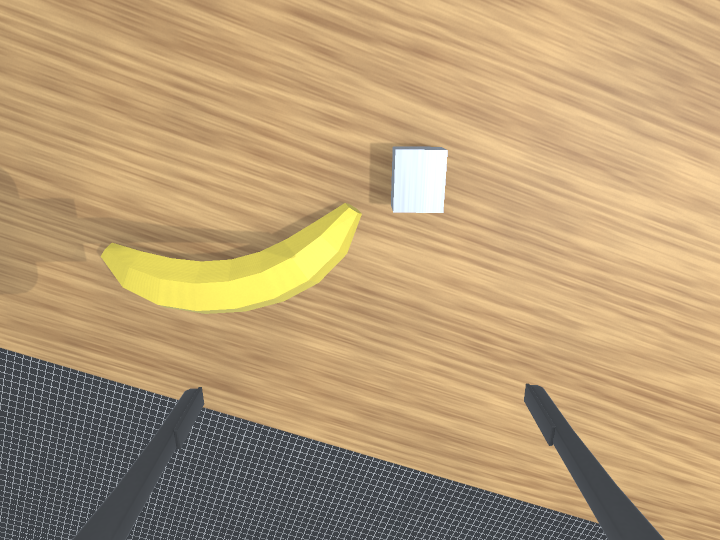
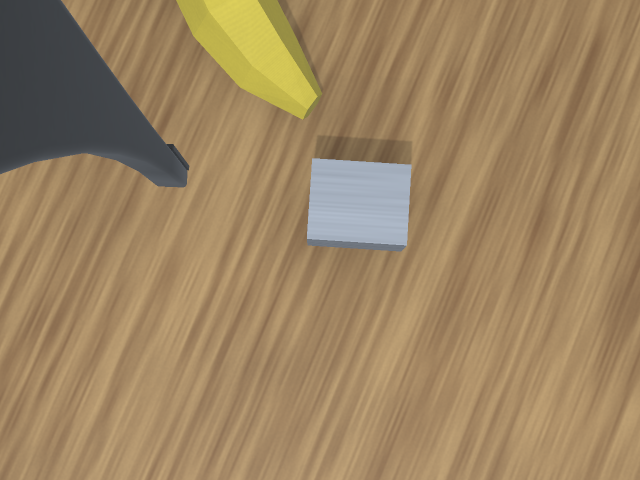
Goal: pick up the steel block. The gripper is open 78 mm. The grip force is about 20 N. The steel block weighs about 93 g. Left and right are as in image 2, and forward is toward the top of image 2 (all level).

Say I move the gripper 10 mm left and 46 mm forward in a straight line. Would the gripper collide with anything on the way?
No.
